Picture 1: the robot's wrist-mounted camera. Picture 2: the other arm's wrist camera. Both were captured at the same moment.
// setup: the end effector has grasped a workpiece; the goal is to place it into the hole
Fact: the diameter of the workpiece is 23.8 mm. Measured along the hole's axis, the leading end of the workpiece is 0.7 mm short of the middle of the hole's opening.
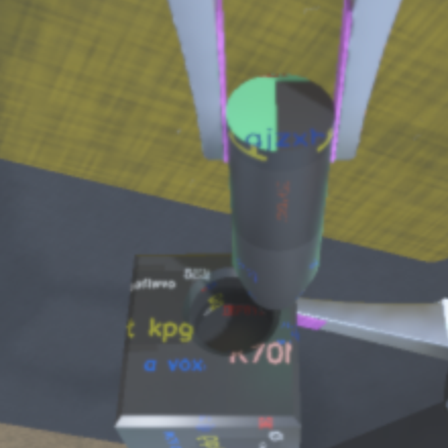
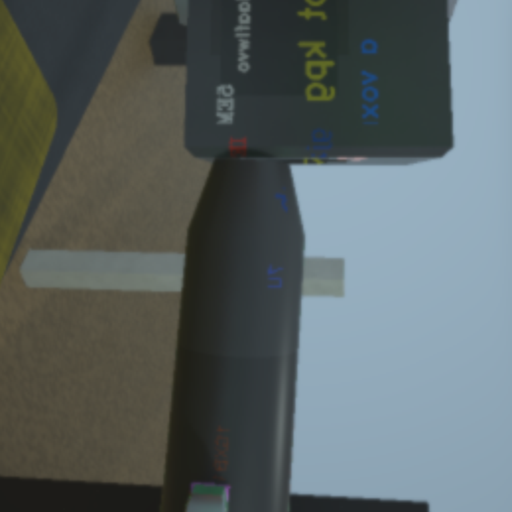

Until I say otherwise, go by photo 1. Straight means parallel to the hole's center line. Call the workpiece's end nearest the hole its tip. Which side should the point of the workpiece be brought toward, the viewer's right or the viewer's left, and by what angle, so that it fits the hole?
The viewer's right, 2°

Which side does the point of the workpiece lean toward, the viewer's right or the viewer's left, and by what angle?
The viewer's left, 2°

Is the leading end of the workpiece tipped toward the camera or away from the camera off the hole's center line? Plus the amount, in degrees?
4° toward

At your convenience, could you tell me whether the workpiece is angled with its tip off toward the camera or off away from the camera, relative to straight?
Toward

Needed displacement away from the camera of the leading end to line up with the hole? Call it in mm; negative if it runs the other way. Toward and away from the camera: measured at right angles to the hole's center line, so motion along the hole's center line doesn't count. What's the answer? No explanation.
-6.3

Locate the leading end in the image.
(275, 286)

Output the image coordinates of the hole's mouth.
(231, 310)

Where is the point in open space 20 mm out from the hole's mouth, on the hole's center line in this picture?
(227, 276)

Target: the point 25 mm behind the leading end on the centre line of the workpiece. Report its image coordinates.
(276, 236)

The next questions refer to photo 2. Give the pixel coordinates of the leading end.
(252, 162)

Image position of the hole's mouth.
(287, 161)

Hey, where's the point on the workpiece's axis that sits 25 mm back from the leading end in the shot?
(242, 288)

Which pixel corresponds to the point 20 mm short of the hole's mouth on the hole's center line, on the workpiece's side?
(287, 253)

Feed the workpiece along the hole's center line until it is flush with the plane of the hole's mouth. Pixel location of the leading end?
(252, 158)

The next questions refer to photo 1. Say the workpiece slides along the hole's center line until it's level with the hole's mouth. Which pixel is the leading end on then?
(275, 287)

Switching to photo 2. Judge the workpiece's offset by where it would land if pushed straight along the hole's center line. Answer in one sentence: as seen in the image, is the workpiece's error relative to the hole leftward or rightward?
Its error is leftward.

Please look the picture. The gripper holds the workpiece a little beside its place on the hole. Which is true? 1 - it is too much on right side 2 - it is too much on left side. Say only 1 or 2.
2
